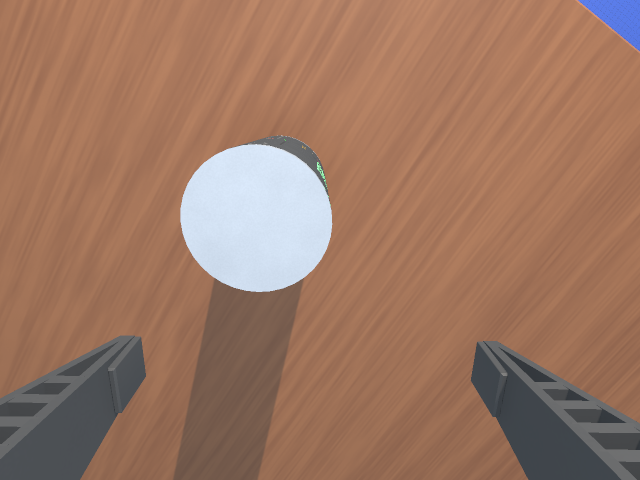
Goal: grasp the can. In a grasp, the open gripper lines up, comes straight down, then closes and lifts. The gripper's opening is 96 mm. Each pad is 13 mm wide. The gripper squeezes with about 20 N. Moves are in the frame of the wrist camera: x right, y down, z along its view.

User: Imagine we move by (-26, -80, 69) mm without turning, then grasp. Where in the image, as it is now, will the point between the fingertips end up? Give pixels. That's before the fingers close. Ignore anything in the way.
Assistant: (258, 144)

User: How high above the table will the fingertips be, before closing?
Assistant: 97 mm

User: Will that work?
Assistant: No.
